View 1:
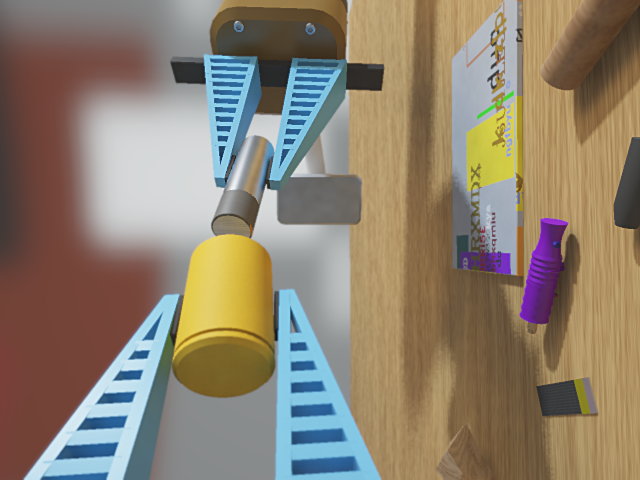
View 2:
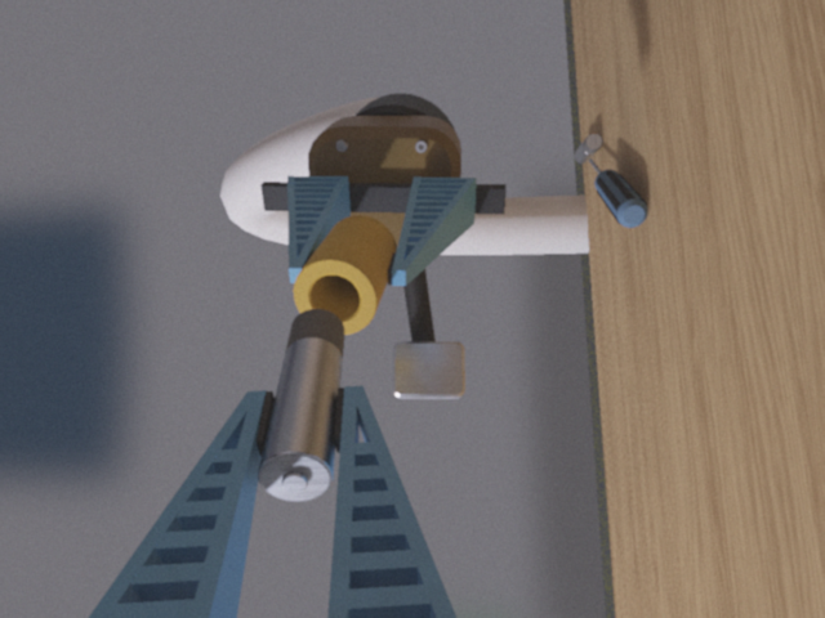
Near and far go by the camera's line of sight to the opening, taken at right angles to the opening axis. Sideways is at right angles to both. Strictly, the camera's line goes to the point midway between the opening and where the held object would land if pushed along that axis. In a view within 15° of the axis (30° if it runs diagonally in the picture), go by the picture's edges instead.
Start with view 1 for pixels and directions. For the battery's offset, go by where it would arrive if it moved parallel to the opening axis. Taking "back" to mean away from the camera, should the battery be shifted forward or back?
back
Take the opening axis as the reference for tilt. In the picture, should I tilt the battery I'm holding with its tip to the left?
No
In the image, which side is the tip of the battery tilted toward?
Left
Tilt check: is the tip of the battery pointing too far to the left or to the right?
left
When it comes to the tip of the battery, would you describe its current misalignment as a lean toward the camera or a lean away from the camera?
Away
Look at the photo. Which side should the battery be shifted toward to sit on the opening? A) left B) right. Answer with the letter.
B
